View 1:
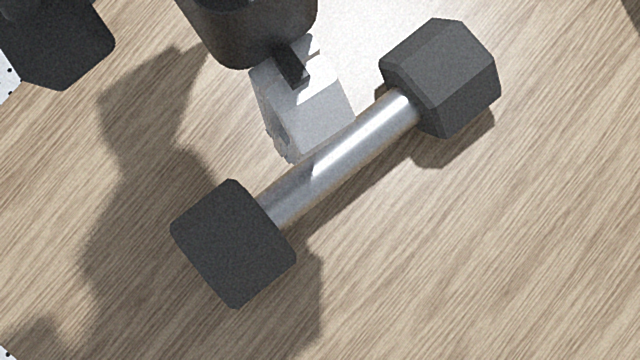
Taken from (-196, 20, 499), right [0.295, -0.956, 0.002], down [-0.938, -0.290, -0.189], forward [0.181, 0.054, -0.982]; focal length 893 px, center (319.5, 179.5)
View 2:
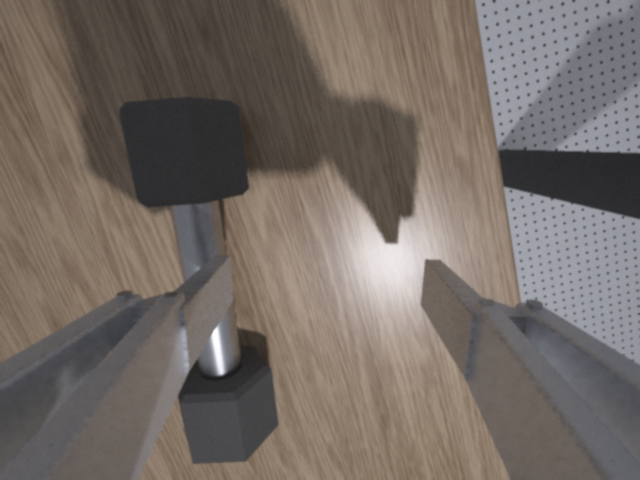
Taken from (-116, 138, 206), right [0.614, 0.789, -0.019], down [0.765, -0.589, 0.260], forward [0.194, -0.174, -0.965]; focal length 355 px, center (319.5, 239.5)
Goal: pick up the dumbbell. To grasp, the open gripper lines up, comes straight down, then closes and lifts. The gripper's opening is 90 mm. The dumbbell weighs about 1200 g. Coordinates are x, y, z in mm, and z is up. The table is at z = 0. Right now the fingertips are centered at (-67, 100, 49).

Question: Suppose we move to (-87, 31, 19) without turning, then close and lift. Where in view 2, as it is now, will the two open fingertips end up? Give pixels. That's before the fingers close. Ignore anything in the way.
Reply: (132, 300) and (287, 304)

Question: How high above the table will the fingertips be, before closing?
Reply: 19 mm

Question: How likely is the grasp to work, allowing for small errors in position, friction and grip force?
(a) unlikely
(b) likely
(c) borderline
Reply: c
